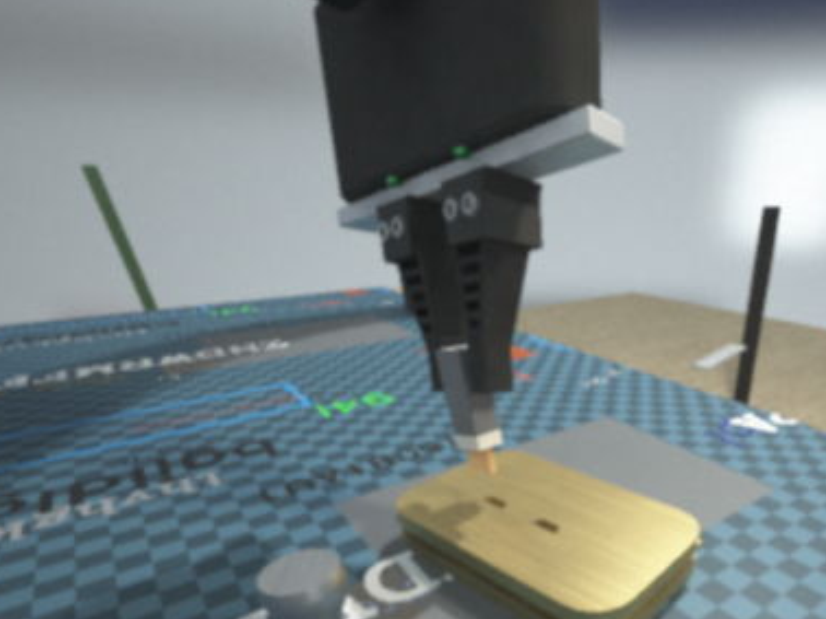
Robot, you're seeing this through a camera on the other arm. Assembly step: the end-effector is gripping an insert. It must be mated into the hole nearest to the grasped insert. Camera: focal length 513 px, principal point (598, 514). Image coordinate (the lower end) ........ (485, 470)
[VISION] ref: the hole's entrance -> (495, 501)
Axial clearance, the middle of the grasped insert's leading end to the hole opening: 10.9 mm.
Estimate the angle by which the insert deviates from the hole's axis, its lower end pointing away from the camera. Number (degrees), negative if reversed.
-11
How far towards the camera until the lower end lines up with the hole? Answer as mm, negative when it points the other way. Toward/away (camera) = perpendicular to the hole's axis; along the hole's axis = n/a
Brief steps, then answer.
Lower end at (485, 470), hole at (495, 501)
Gap along the axis ≈ 10.9 mm
Pushed straight in, it lands at (488, 496)
Its miss has a component of 5.6 px away from the camera
Scale that way ≈ 1.35 px/mm
Offset = 5.6 / 1.35 = 4.1 mm
Answer: 4.1
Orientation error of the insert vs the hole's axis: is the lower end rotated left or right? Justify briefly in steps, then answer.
Lower end at (485, 470)
30 mm back along its center line: (467, 387)
If it were straight, that would be at (475, 390)
The difference has a component of 7.5 px left
At about 3.04 px/mm, that's 7.5 / 3.04 = 2.5 mm
Its upper end leans asin(2.5 / 30) = 5° that way, so its lower end points right
Answer: right
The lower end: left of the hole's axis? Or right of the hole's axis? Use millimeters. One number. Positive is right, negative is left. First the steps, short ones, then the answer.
Lower end at (485, 470), hole at (495, 501)
Gap along the axis ≈ 10.9 mm
Pushed straight in, it lands at (488, 496)
Its miss has a component of 6.3 px left
Scale that way ≈ 2.74 px/mm
Offset = 6.3 / 2.74 = 2.3 mm
Answer: -2.3
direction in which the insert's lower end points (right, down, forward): [0.12, 0.92, 0.38]
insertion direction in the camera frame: [-0.01, 0.84, 0.53]
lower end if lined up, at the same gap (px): (492, 475)
